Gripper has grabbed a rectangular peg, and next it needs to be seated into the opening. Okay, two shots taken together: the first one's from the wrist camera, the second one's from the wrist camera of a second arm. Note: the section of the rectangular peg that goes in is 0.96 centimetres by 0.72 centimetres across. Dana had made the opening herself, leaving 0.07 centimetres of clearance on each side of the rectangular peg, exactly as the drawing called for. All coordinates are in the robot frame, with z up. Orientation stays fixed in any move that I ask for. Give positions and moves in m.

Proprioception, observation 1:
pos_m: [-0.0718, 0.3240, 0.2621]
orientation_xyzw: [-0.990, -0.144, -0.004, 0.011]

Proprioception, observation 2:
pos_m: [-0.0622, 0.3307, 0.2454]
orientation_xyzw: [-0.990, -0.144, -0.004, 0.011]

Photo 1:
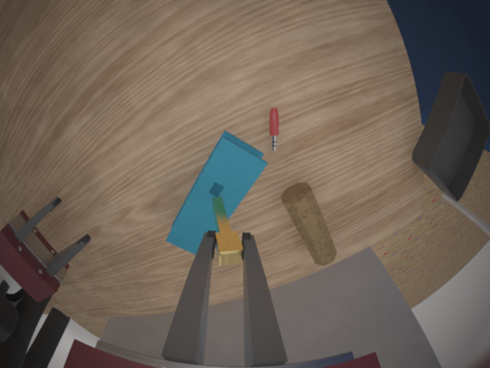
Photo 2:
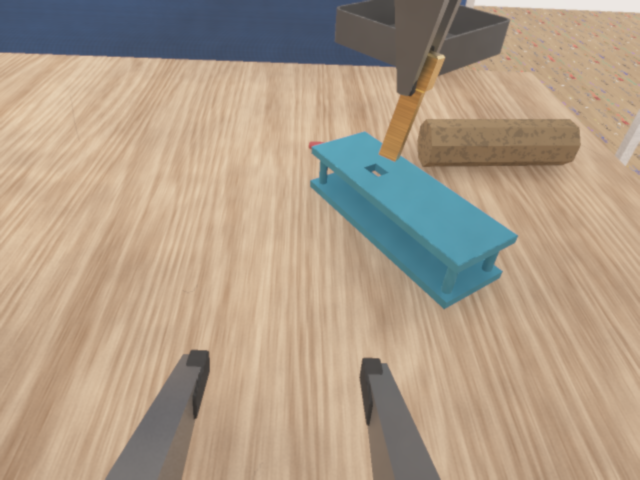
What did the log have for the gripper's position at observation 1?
[-0.0718, 0.3240, 0.2621]
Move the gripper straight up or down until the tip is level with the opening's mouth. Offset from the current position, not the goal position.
[0.0000, 0.0000, -0.0094]
